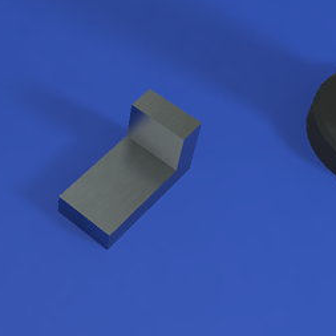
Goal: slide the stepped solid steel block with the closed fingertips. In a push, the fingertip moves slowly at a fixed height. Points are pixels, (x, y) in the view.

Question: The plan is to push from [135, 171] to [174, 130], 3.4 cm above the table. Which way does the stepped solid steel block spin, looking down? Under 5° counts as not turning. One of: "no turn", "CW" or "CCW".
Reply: CCW
